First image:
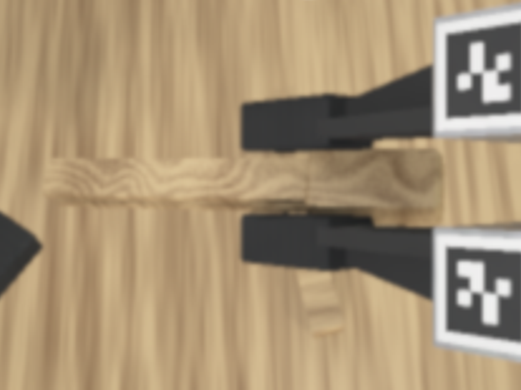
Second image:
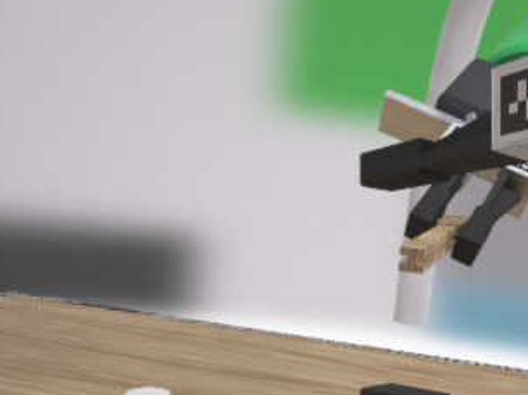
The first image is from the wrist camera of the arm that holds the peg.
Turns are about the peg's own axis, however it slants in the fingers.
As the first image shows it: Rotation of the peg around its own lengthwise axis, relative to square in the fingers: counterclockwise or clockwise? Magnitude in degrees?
19° clockwise
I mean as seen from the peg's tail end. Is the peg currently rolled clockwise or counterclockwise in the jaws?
Clockwise
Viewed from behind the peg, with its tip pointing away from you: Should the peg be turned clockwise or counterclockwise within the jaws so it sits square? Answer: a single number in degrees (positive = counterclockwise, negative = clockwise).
+19
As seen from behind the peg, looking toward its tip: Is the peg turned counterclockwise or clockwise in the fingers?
Clockwise
